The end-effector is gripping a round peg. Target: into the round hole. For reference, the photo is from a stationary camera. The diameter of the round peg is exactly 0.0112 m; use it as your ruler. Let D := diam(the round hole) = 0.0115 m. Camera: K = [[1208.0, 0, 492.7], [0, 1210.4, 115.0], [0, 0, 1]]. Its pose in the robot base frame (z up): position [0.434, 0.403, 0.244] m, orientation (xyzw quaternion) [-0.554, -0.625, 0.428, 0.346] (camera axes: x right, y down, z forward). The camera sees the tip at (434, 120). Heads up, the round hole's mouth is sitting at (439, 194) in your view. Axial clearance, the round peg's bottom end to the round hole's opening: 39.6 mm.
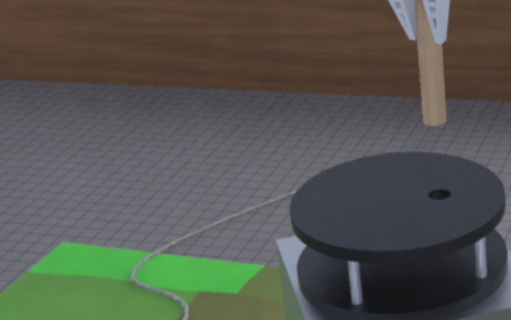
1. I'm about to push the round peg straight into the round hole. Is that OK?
Yes. It's lined up and straight, so push it straight in.
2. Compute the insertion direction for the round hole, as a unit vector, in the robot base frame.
[0.00, 0.00, -1.00]
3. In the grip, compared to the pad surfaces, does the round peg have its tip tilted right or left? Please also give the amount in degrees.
0°
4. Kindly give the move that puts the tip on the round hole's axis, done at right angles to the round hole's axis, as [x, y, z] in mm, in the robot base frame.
[0.1, 0.0, 0.0]
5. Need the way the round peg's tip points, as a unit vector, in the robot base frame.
[0.00, 0.00, -1.00]
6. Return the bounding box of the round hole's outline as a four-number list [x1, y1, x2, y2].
[428, 189, 451, 199]
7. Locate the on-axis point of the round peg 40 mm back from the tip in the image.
(429, 42)
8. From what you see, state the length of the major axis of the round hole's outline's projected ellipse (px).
23 px
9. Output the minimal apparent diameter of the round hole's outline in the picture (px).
10 px
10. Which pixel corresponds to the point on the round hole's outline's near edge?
(439, 199)
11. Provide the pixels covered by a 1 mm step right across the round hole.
2.0
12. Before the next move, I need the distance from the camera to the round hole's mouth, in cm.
60.0 cm
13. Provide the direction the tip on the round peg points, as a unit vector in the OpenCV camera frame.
[0.04, 0.92, 0.39]
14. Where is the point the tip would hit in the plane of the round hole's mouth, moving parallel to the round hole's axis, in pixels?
(439, 194)
